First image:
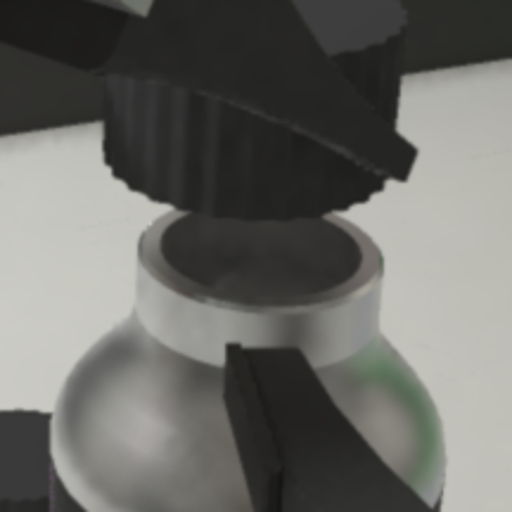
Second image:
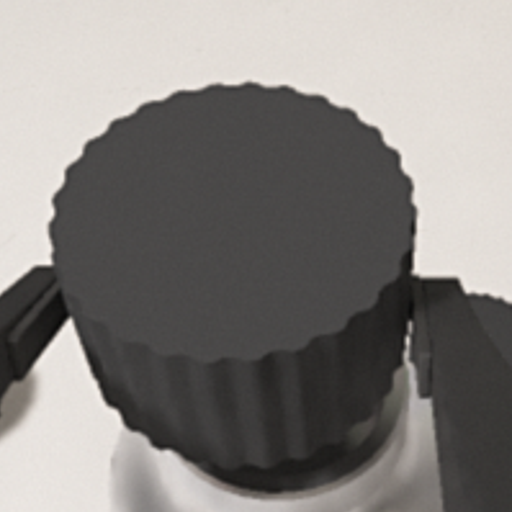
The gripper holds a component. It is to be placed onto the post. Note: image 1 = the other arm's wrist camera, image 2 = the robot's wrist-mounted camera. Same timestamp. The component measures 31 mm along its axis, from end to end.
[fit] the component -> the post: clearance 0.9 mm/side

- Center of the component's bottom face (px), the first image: (246,157)
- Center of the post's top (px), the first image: (260,248)
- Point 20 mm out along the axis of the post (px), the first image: (267,154)
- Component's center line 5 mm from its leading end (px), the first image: (247,133)
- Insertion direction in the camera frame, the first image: [-0.03, 0.92, 0.39]
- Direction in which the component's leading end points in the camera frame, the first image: [-0.03, 0.92, 0.39]
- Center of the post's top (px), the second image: (279,381)
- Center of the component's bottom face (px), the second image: (246,325)
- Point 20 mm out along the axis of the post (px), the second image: (273,319)
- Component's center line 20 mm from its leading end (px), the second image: (236,251)
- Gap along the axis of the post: 18.0 mm
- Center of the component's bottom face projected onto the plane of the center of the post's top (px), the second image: (253,380)
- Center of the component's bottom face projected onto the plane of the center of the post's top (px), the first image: (240,240)

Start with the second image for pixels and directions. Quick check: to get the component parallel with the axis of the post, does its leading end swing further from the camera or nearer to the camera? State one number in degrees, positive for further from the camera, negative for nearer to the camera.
0

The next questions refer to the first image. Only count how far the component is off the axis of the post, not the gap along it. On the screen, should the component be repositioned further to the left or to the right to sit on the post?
It should be repositioned further to the right.
